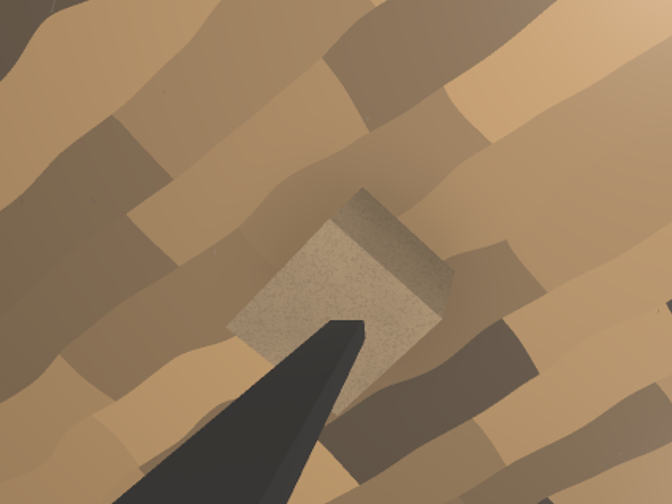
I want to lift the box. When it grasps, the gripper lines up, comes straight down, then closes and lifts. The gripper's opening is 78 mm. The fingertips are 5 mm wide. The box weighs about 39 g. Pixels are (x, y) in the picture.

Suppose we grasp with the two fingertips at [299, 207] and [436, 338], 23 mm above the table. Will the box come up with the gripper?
Yes.
